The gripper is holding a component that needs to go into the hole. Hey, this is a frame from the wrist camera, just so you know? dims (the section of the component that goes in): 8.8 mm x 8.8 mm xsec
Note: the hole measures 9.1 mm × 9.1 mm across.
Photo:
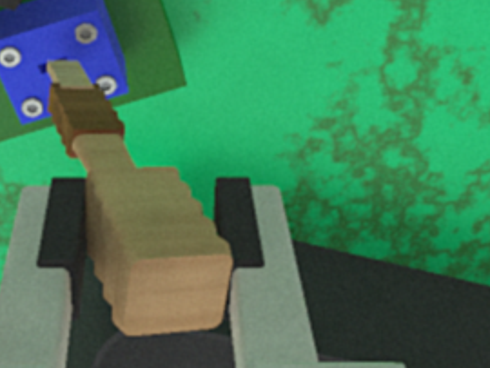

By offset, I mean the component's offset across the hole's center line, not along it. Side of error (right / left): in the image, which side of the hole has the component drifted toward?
Right

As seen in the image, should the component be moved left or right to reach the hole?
Left

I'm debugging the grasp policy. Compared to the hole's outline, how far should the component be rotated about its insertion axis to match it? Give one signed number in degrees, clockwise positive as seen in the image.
-26°

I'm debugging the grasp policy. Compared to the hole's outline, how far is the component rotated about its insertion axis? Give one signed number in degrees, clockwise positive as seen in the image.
26°

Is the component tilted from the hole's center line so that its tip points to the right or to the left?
Left

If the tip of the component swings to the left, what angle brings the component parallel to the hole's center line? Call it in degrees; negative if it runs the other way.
-11

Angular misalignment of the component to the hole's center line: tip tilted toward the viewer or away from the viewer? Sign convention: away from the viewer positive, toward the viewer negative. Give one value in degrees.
9

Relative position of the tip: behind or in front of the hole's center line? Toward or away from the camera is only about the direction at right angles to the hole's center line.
In front

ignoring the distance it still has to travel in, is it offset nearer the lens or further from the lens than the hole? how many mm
nearer the lens, 4.2 mm

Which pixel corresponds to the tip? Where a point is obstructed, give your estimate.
(61, 74)

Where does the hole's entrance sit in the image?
(57, 73)

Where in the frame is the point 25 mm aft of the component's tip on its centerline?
(79, 109)

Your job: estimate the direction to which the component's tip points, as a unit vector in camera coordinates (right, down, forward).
[-0.29, -0.31, 0.90]

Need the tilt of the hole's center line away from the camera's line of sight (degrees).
30

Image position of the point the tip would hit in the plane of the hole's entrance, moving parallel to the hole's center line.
(61, 61)
